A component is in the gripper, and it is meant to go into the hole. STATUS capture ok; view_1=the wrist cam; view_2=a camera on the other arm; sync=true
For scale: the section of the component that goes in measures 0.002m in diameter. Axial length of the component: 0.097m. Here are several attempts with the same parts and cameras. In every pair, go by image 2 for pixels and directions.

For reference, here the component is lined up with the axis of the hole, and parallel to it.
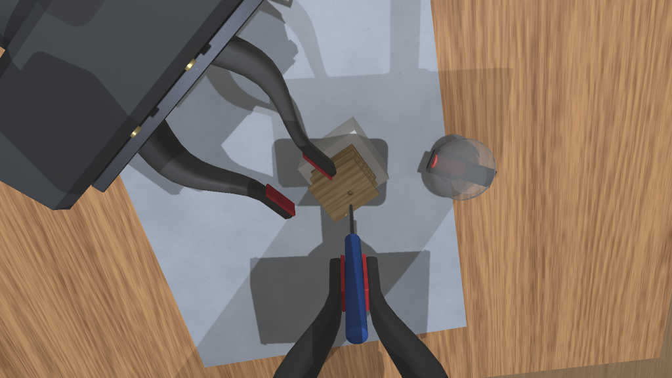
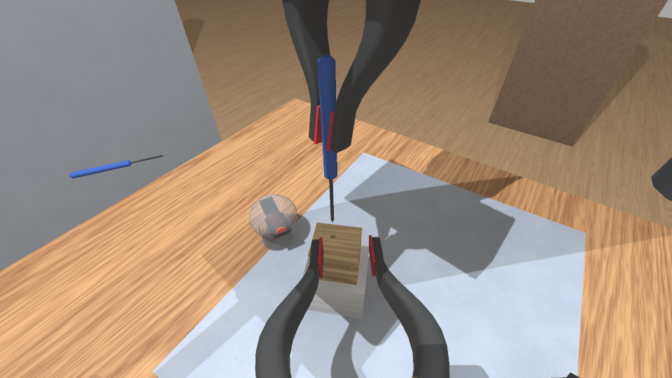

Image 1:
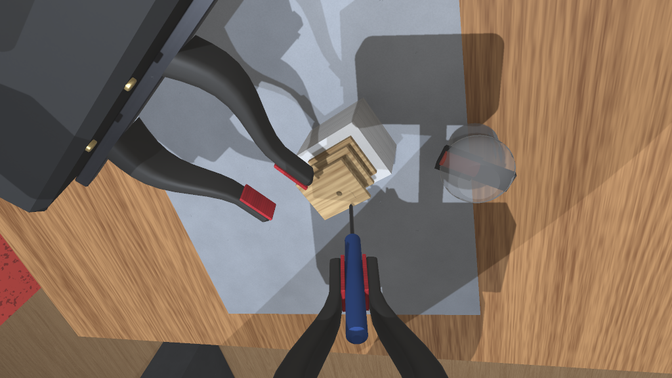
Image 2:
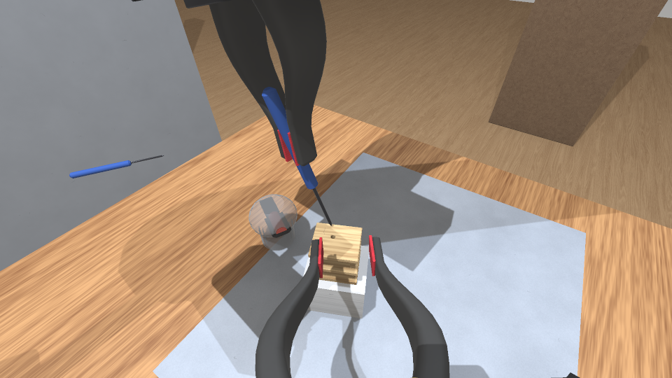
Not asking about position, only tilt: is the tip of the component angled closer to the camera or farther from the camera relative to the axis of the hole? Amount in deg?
1° closer

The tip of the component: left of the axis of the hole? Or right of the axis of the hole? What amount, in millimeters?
0.7 mm left
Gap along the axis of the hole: 1.1 mm

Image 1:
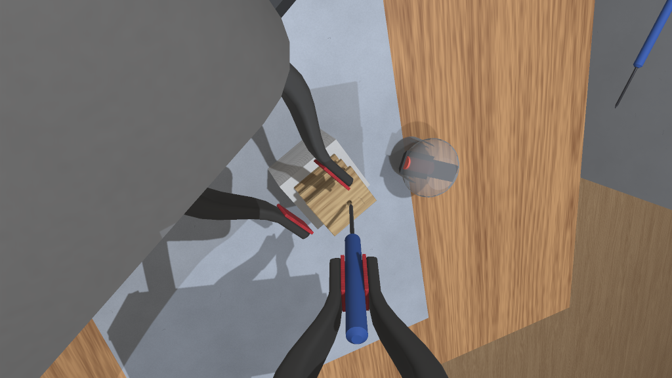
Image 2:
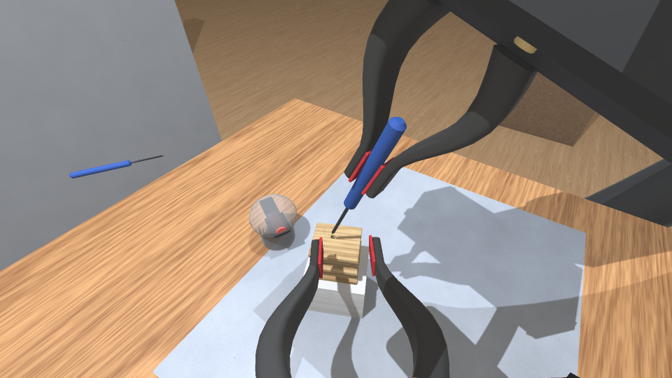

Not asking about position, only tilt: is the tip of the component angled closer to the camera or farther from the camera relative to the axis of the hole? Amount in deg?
14° farther

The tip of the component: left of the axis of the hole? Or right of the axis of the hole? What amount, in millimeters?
0.5 mm left
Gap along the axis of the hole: 6.1 mm

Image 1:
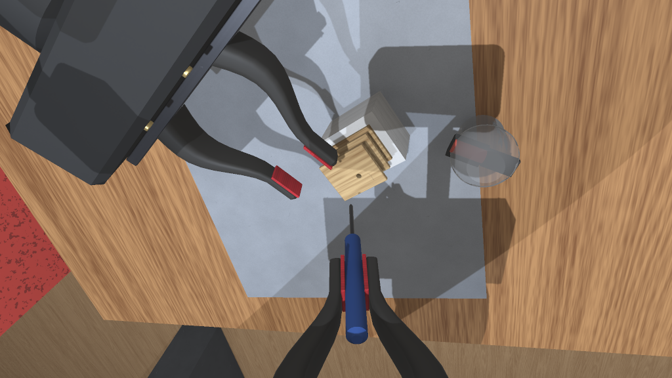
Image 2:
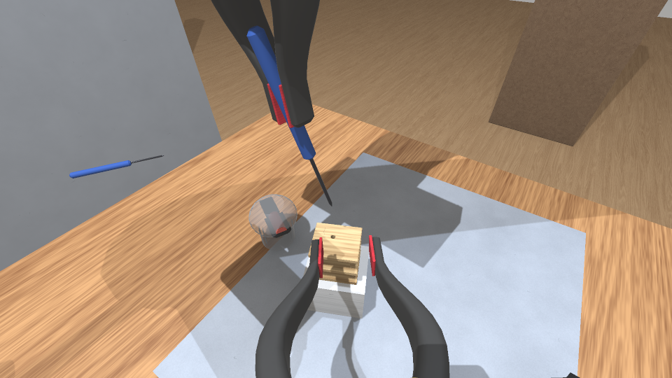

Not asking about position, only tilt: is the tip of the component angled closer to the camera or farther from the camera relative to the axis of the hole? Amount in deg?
2° closer

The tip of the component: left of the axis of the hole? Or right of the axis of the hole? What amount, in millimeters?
0.0 mm
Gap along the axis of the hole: 26.8 mm
